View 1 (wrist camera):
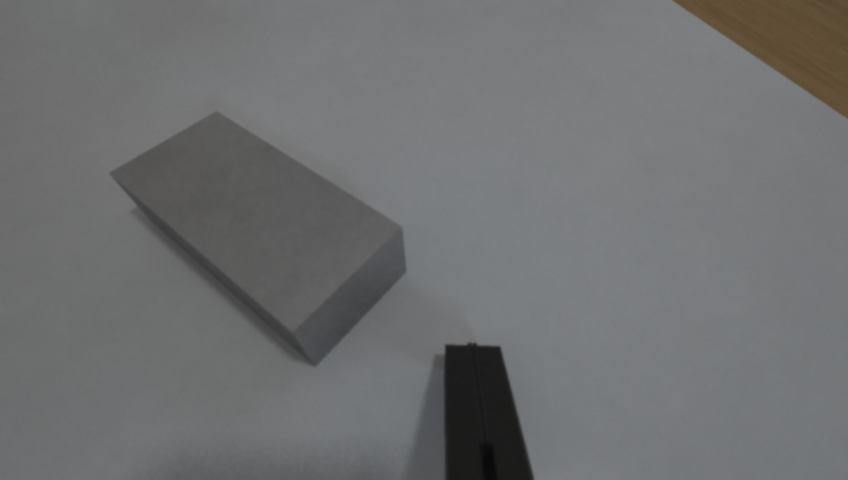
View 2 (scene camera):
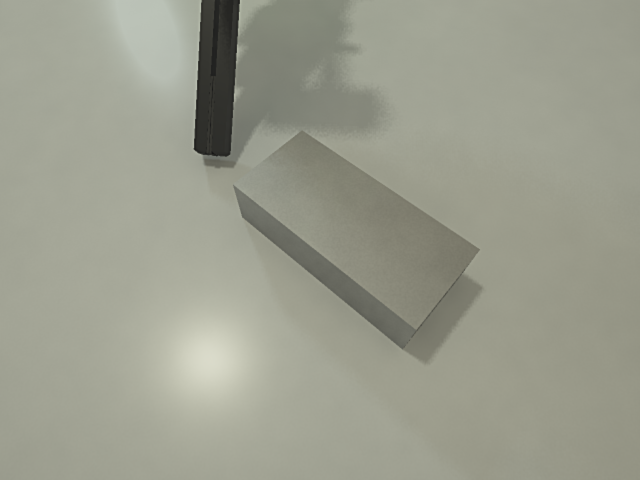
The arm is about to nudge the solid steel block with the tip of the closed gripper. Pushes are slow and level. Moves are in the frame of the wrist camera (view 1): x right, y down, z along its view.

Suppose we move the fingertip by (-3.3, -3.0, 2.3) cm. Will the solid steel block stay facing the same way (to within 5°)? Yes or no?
No
